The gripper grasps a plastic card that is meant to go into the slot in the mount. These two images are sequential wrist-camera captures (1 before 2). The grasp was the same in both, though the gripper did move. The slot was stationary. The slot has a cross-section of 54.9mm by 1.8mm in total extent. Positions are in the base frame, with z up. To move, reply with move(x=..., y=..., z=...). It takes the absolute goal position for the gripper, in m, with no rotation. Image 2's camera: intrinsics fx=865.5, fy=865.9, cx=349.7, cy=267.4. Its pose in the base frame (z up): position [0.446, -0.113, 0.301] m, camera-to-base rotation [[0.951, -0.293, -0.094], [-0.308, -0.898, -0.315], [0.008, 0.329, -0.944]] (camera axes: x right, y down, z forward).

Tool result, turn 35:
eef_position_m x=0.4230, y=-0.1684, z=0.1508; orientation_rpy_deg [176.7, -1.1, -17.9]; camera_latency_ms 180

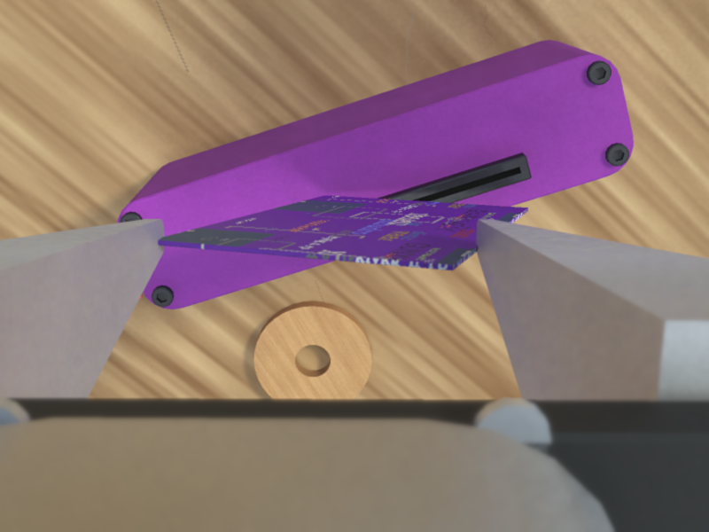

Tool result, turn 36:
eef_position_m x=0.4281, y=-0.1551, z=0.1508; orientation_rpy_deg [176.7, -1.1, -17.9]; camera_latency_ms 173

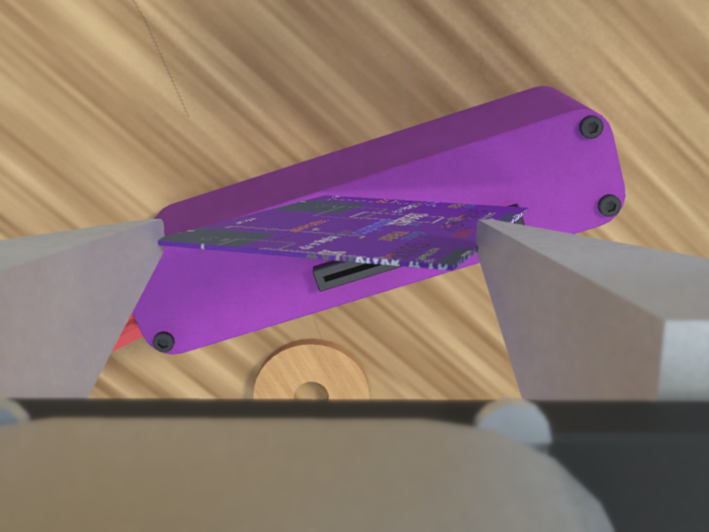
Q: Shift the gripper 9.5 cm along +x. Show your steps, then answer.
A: Now at x=0.4281, y=-0.1551, z=0.1508
Move by x=0.0950, y=0.0000, z=0.0000
x: 0.4281 + 0.0950 = 0.5231
y: -0.1551 + 0.0000 = -0.1551
z: 0.1508 + 0.0000 = 0.1508
Final answer: move(x=0.5231, y=-0.1551, z=0.1508)

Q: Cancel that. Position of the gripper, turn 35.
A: x=0.4230, y=-0.1684, z=0.1508
